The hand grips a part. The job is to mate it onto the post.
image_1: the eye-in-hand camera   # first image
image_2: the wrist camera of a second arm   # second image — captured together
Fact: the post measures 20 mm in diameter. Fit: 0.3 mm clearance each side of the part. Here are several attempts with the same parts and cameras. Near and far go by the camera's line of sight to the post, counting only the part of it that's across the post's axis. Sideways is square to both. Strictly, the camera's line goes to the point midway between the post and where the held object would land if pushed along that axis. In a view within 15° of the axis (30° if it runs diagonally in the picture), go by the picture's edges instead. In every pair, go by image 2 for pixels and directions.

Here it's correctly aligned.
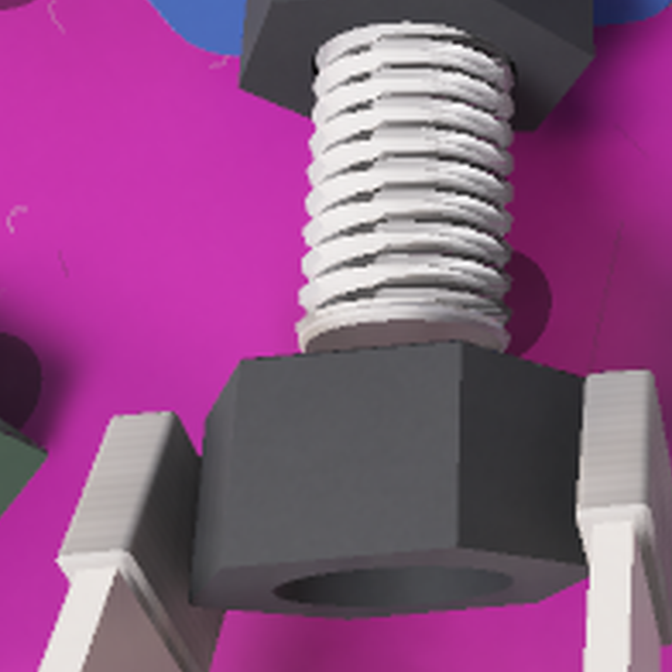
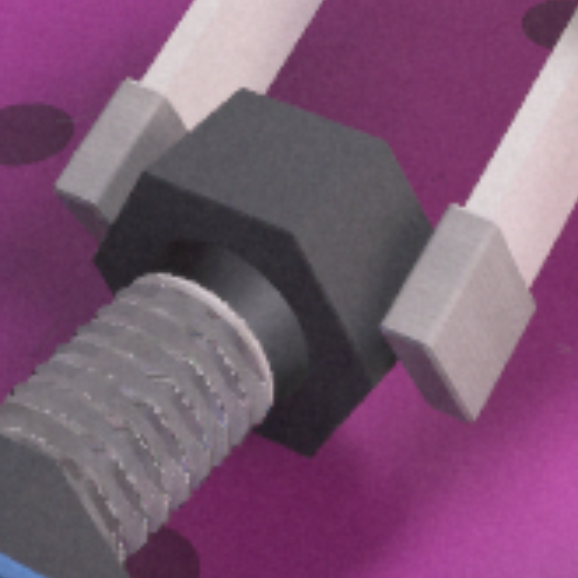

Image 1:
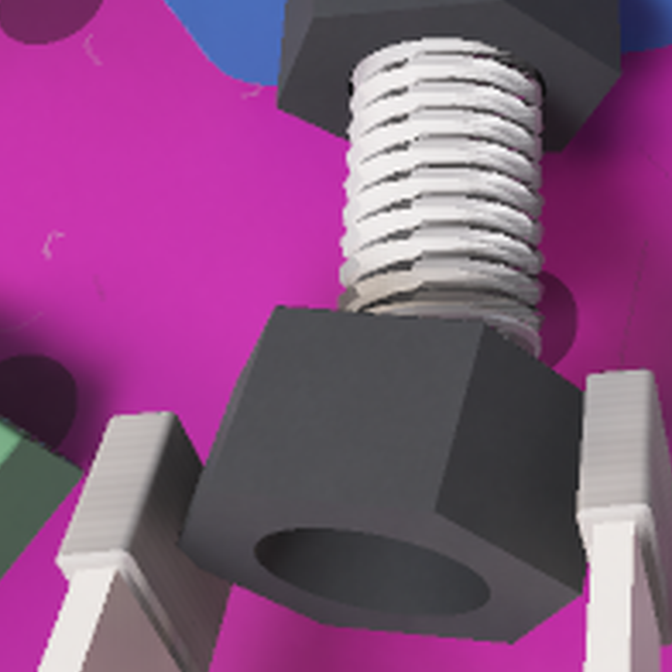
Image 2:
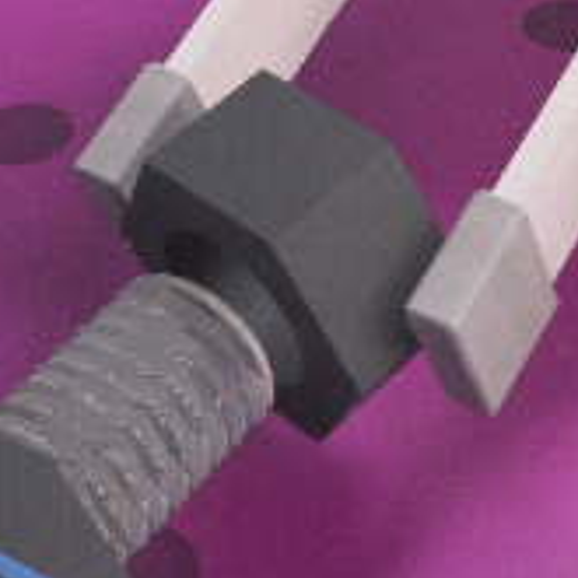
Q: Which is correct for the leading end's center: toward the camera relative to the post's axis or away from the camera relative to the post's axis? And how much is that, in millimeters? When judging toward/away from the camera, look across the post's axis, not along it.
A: Toward, 2.2 mm

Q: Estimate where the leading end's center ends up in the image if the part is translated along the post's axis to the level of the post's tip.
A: [204, 335]
